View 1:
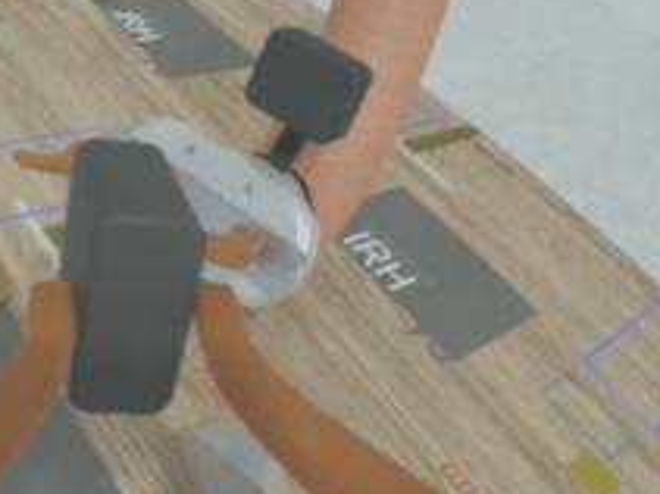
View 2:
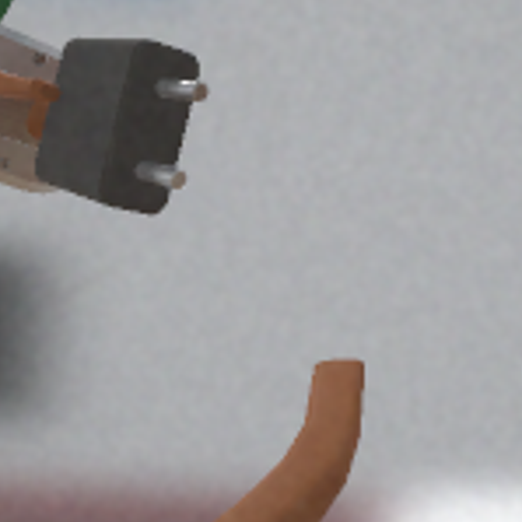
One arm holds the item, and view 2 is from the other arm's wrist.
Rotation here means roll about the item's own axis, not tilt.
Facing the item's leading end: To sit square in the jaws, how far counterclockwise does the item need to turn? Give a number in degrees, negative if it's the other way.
-6.5
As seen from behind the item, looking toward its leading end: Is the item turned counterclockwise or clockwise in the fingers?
Clockwise
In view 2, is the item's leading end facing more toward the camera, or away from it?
Toward
